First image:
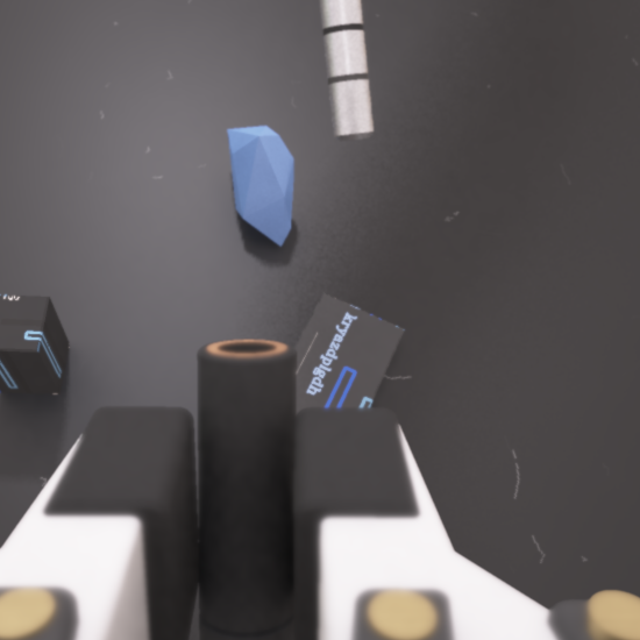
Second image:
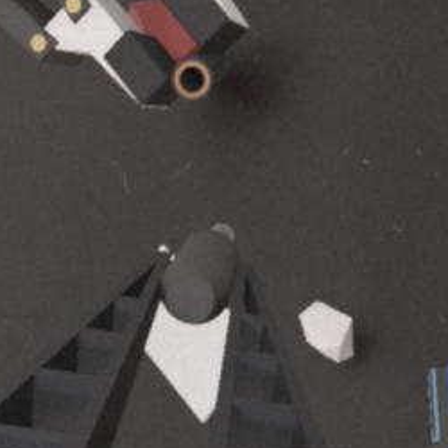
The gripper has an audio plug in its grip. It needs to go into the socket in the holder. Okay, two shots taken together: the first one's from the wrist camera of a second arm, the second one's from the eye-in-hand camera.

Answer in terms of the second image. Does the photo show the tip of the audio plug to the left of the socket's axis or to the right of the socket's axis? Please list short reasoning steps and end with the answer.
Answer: Leading end at (221, 235), socket at (192, 79)
Gap along the axis ≈ 26.9 mm
Pushed straight in, it lands at (233, 207)
Its miss has a component of 43.2 px to the right
Scale that way ≈ 3.62 px/mm
Offset = 43.2 / 3.62 = 11.9 mm
Final answer: Right
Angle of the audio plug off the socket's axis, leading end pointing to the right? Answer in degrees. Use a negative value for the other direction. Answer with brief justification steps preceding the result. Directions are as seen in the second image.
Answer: Leading end at (221, 235)
50 mm back along its center line: (199, 280)
If it were straight, that would be at (190, 312)
The difference has a component of 8.7 px to the right
At about 5.15 px/mm, that's 8.7 / 5.15 = 1.7 mm
Its rear end leans asin(1.7 / 50) = 2° that way, so its leading end points to the left
Final answer: -2
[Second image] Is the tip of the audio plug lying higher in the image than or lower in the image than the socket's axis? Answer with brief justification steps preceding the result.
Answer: Leading end at (221, 235), socket at (192, 79)
Gap along the axis ≈ 26.9 mm
Pushed straight in, it lands at (233, 207)
Its miss has a component of 126.3 px toward the bottom of the picture
Scale that way ≈ 3.67 px/mm
Offset = 126.3 / 3.67 = 34.4 mm
Final answer: Lower
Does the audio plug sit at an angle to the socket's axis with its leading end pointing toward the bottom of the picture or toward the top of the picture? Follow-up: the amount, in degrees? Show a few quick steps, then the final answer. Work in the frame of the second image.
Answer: Leading end at (221, 235)
50 mm back along its center line: (199, 280)
If it were straight, that would be at (190, 312)
The difference has a component of 32.1 px toward the top of the picture
At about 4.83 px/mm, that's 32.1 / 4.83 = 6.6 mm
Its rear end leans asin(6.6 / 50) = 8° that way, so its leading end points toward the bottom of the picture
Final answer: 8 degrees down
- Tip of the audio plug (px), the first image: (354, 139)
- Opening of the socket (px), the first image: (247, 348)
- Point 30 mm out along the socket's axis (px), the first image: (246, 89)
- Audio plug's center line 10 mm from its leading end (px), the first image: (347, 76)
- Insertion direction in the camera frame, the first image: [0.00, 1.00, 0.06]
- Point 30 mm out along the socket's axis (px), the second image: (172, 94)
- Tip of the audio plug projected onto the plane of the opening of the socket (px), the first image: (353, 306)
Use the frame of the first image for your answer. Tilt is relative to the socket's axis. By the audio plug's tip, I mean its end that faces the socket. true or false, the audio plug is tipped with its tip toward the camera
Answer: false
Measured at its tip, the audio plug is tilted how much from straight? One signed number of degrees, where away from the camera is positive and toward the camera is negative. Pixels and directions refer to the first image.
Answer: +4°
